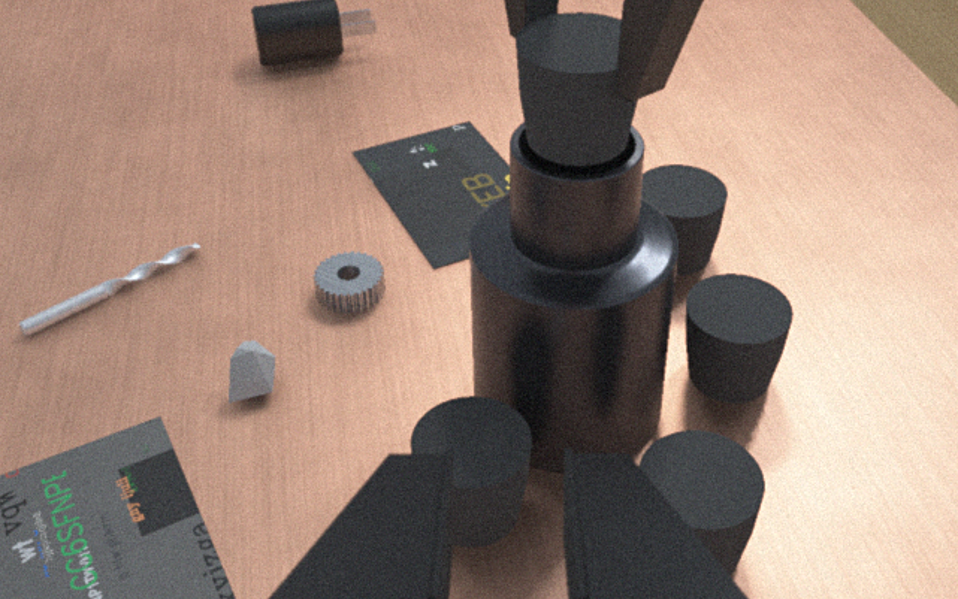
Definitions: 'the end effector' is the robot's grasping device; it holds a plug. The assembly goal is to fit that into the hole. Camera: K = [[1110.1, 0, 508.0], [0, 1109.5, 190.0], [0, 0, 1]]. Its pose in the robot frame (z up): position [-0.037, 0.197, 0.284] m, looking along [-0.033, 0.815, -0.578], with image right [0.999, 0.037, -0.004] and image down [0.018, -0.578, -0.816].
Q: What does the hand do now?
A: It's lined up and straight, so slide it straight in.
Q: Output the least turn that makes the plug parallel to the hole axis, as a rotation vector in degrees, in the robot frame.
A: [0, 0, 0]
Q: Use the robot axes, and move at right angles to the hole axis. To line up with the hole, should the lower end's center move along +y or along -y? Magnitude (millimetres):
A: 0.0 mm
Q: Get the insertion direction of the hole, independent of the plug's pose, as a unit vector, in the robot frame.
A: [0.00, 0.00, -1.00]
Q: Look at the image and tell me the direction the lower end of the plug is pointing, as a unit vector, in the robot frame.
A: [0.00, 0.00, -1.00]
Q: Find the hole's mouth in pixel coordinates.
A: [577, 142]
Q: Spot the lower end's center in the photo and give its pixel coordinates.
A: [577, 137]
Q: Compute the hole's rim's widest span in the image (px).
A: 118 px
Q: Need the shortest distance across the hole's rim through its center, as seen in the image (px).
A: 64 px
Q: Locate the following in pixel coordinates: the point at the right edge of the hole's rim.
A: [636, 144]
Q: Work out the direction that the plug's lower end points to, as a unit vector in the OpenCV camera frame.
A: [0.00, 0.82, 0.58]
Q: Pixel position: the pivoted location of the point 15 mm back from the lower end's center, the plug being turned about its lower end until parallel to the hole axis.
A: [579, 88]
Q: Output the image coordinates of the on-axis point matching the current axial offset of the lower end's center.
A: [577, 137]
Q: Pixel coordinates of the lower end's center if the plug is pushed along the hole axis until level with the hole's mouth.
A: [577, 142]
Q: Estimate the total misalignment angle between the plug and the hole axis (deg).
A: 0 deg
